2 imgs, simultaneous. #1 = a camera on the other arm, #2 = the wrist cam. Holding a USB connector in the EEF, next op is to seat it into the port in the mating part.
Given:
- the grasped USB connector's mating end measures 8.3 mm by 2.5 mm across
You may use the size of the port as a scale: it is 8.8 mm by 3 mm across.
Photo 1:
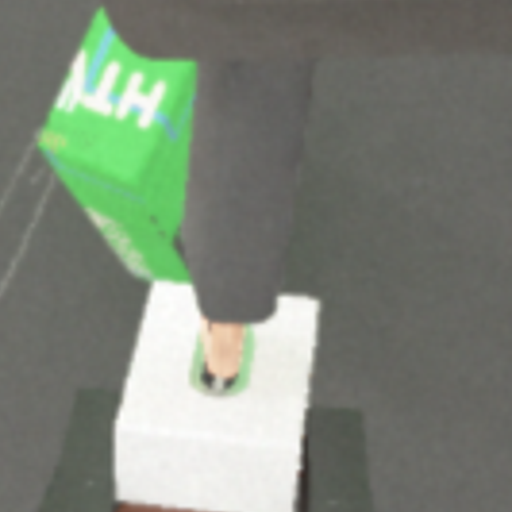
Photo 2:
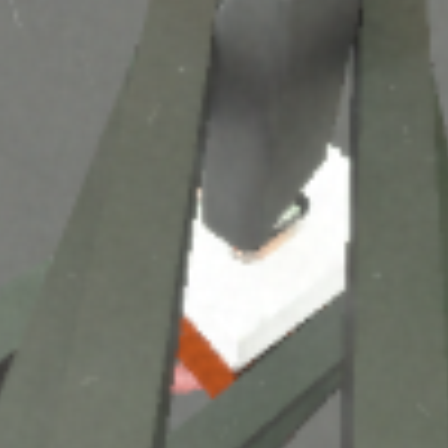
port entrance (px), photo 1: (222, 357)
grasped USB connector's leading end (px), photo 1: (218, 347)
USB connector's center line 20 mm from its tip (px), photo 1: (245, 126)
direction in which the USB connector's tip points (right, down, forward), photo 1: [-0.10, 0.72, 0.69]
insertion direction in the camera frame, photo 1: [-0.05, 0.72, 0.69]
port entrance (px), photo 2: (271, 222)
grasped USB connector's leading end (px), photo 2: (259, 218)
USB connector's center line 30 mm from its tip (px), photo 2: (283, 61)
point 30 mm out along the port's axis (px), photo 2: (285, 56)
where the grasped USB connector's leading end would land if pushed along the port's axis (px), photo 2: (258, 228)
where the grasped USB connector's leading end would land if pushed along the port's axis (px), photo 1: (217, 367)
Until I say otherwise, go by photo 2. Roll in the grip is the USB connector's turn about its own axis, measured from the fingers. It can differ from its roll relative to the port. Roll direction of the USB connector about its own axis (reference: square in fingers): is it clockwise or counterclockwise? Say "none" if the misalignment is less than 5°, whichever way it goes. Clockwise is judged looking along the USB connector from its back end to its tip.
clockwise
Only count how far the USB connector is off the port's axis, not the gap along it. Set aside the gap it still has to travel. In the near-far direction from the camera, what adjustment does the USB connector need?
Move it farther from the camera.
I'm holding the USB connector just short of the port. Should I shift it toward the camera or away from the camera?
I should shift it away from the camera.
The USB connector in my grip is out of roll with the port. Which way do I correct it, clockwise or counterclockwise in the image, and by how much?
Clockwise, by 15°.
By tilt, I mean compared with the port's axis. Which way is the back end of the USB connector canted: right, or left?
It's canted right.
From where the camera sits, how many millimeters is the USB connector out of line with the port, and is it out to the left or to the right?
1 mm, to the left
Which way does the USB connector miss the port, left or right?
left
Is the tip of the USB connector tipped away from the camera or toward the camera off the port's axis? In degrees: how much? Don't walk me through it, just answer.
away, 2°
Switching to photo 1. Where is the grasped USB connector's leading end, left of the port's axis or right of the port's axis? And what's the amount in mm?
0 mm
